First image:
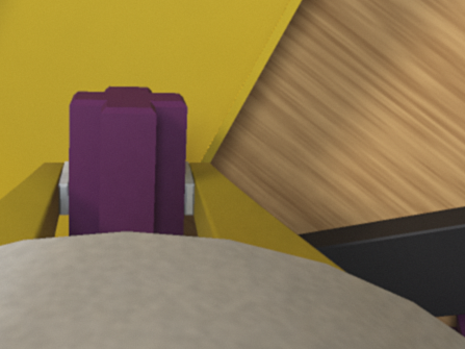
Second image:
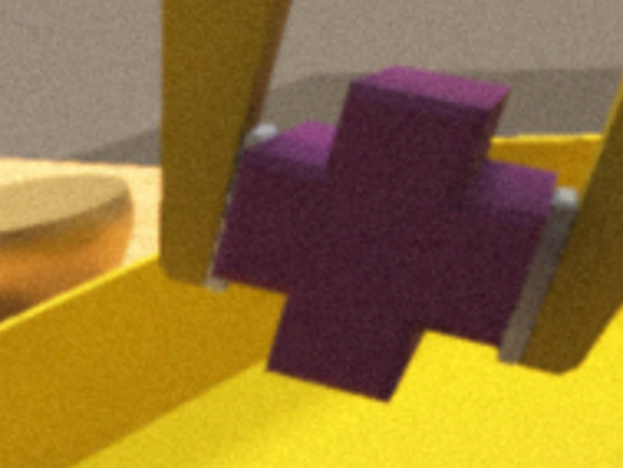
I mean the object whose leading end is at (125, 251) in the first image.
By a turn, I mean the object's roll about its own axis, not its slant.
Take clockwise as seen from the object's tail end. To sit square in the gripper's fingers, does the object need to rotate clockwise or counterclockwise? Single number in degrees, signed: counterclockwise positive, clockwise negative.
0.0

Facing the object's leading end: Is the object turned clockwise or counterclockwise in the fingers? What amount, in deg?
0.0°
